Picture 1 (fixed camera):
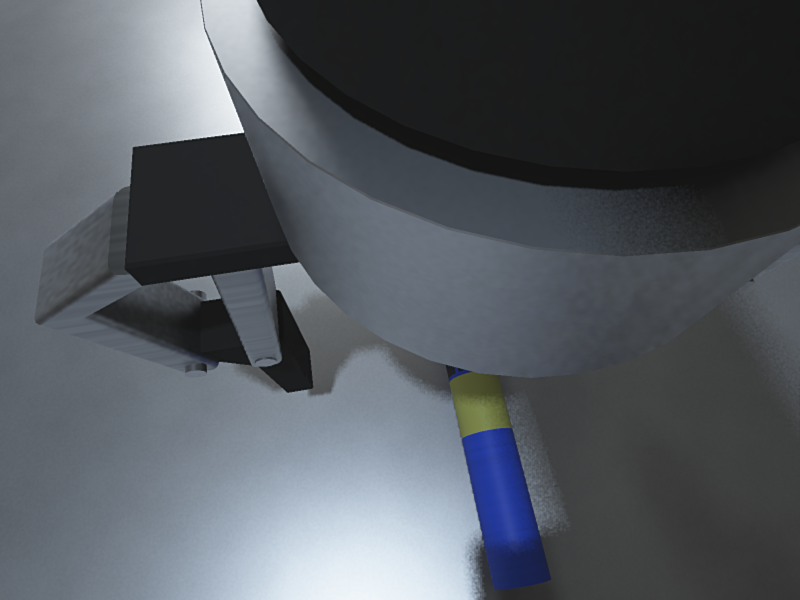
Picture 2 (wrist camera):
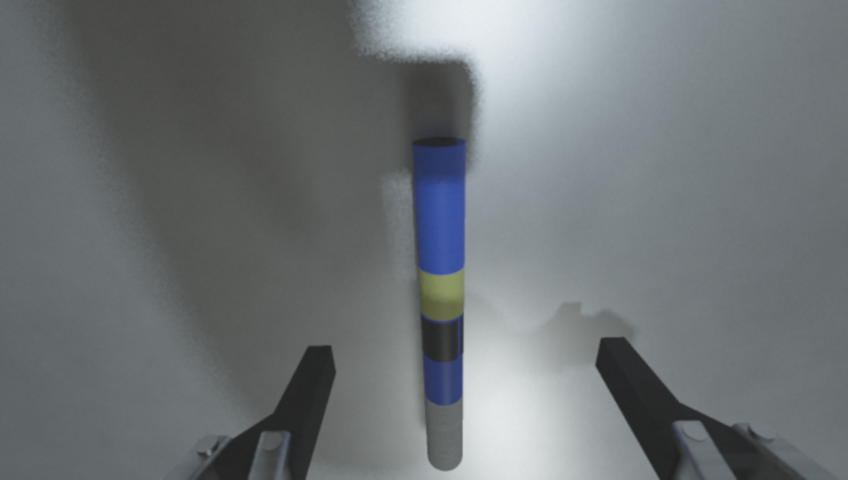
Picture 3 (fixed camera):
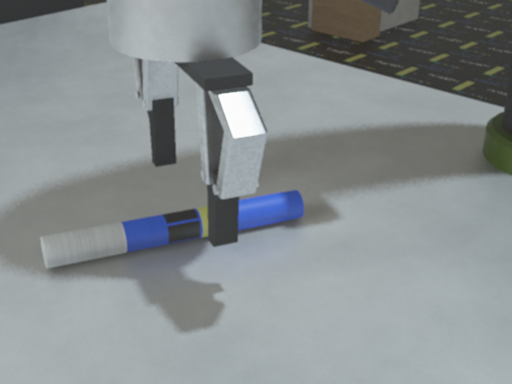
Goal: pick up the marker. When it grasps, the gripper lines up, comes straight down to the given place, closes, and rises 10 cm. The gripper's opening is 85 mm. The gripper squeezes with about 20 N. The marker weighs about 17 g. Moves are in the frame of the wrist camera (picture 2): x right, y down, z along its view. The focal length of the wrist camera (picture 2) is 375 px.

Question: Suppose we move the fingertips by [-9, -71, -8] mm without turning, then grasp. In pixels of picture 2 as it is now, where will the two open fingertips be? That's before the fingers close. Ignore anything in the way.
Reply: [298, 135] and [580, 124]

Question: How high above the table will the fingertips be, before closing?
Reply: 4 mm

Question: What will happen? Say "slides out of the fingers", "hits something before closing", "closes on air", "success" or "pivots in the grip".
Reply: success
